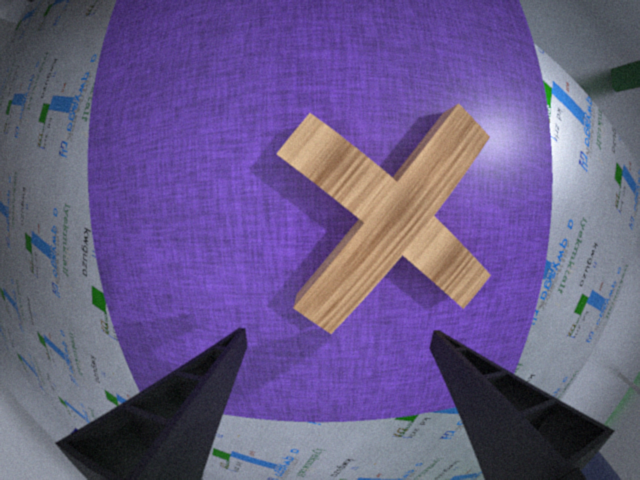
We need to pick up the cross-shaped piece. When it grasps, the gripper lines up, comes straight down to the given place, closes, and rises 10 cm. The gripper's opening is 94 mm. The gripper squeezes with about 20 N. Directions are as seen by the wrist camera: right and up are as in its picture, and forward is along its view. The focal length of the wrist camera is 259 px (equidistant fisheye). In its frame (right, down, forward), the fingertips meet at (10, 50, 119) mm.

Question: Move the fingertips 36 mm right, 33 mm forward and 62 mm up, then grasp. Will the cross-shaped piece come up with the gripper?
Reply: Yes.

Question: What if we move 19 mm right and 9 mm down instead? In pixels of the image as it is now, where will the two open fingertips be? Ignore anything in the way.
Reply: (285, 355) and (460, 349)

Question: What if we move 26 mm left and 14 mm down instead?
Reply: (202, 356) and (380, 368)

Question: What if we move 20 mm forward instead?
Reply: (255, 325) and (418, 327)

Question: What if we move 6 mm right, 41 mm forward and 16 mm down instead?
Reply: (274, 337) and (413, 338)

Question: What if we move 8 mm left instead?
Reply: (231, 336) and (416, 341)

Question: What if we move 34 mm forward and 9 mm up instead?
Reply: (260, 303) and (411, 306)
